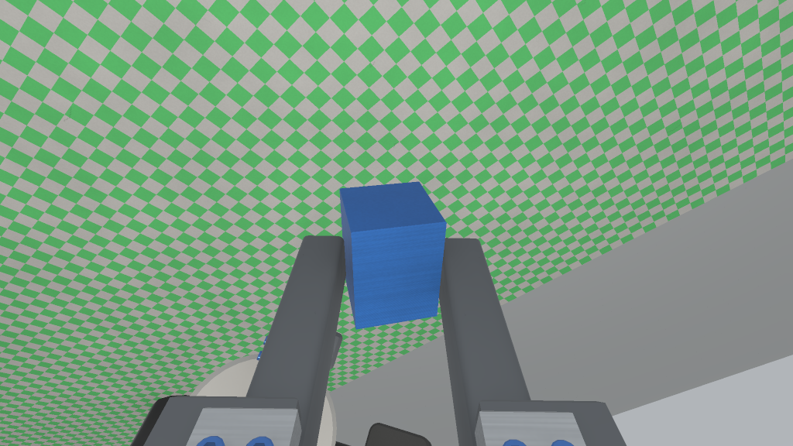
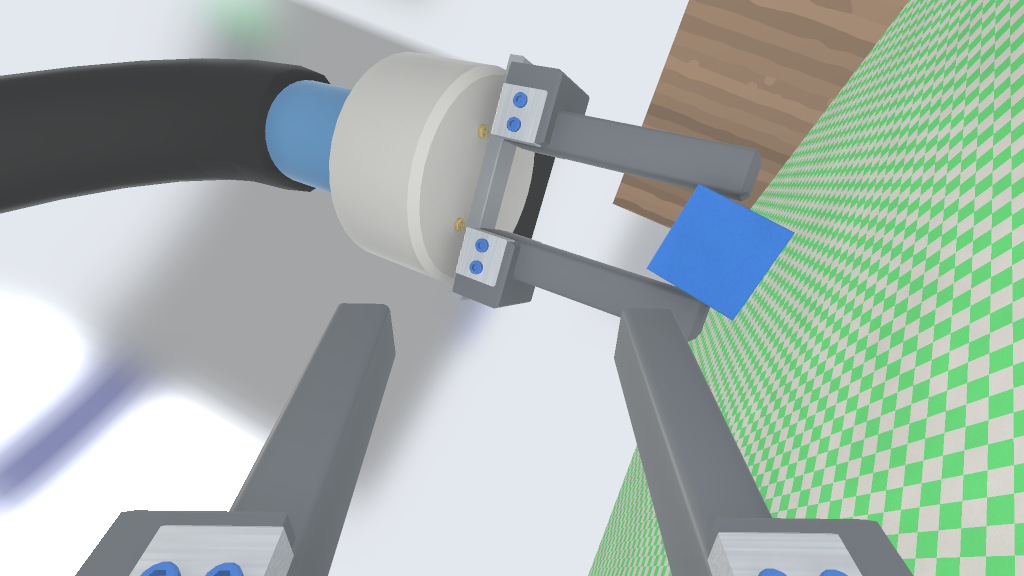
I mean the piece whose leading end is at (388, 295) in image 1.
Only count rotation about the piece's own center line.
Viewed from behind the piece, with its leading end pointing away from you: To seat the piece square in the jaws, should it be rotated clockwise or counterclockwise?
Clockwise
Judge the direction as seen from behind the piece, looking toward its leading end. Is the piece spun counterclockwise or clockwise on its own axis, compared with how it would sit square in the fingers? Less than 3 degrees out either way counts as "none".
Counterclockwise
